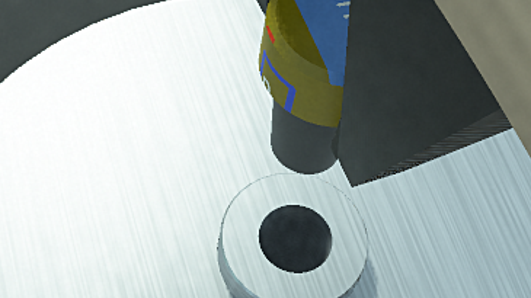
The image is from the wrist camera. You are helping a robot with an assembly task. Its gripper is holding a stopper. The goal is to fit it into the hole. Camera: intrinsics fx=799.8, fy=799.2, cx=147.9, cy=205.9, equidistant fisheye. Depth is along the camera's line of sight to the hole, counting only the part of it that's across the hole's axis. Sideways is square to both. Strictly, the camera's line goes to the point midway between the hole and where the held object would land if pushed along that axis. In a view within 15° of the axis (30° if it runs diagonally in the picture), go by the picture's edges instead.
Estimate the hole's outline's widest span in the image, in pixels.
75
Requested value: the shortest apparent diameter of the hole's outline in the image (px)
67
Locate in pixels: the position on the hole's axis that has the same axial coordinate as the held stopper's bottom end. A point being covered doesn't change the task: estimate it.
(329, 146)
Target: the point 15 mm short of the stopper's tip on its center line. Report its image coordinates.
(324, 80)
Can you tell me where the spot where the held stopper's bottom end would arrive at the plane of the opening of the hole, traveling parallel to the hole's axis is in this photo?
(276, 235)
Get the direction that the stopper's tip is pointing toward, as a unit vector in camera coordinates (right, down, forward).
[0.01, 0.45, 0.89]
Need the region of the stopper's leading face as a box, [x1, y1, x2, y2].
[270, 113, 340, 174]
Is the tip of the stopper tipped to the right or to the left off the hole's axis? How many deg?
0°
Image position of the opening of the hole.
(295, 238)
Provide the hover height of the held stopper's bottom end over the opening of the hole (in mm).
31.2
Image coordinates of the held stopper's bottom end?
(305, 143)
